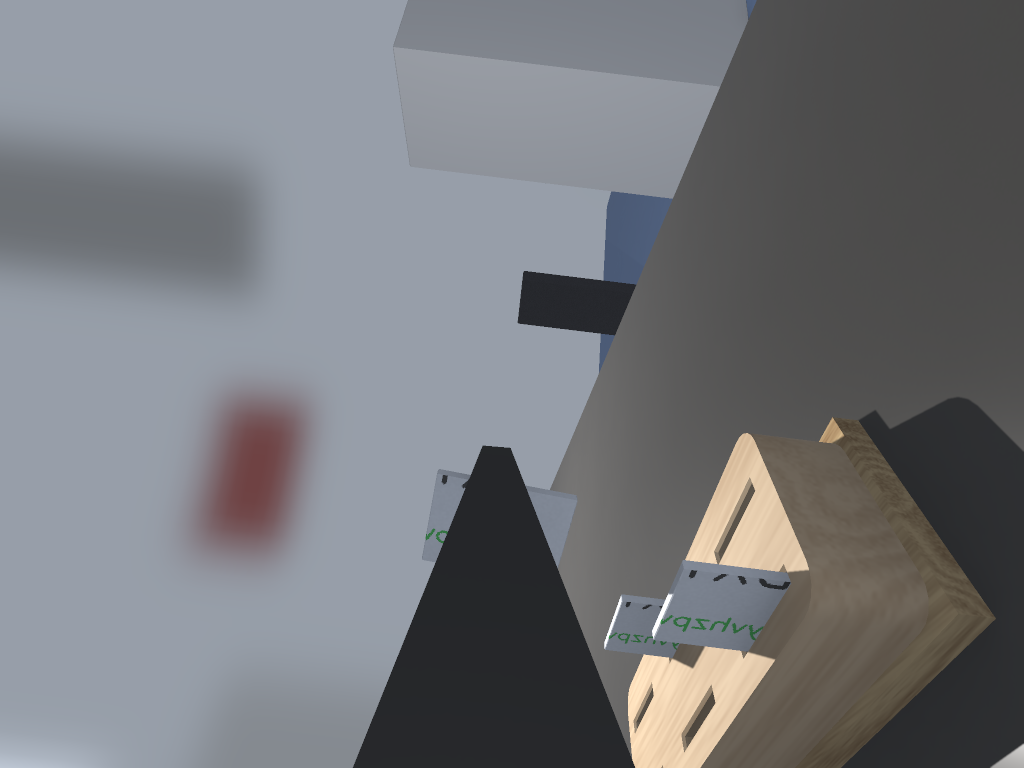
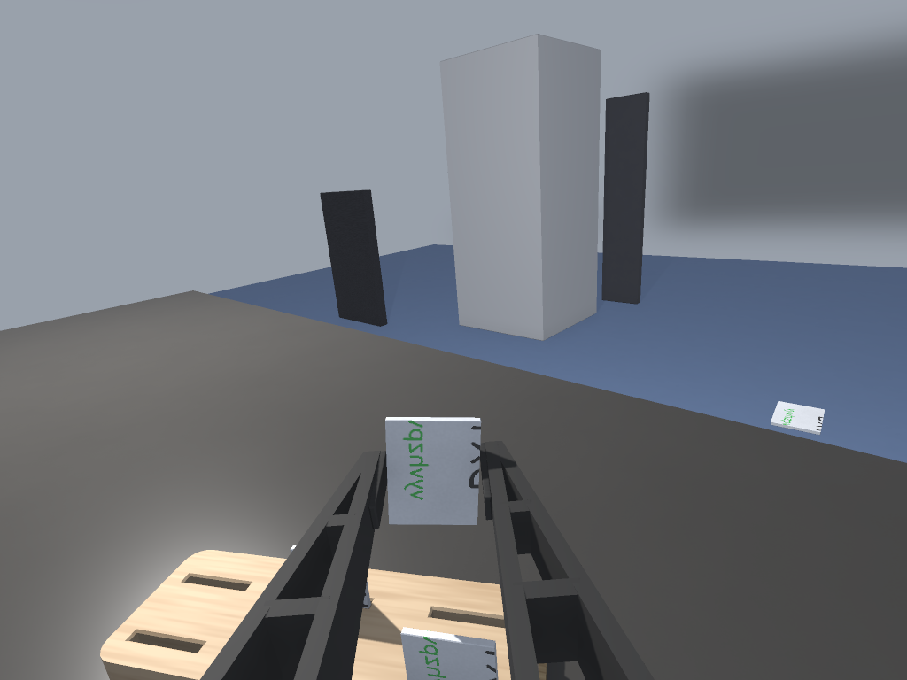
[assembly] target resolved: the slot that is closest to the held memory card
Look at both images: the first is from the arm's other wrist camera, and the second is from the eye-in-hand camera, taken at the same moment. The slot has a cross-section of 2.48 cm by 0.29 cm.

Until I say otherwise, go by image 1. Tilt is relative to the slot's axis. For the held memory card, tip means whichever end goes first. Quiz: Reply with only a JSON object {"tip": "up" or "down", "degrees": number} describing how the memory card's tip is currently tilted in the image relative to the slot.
{"tip": "down", "degrees": 4}

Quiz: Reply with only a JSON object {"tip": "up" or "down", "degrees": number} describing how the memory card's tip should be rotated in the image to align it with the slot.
{"tip": "up", "degrees": 4}

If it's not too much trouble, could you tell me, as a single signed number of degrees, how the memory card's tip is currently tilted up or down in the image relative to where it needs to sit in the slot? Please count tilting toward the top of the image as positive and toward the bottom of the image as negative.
-4°

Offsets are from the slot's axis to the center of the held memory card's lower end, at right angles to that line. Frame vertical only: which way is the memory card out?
Toward the bottom

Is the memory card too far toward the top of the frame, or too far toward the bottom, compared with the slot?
Too far toward the bottom

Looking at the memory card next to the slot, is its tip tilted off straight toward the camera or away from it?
Its tip is tilted off away from the camera.

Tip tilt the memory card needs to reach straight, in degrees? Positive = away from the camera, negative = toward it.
-4°
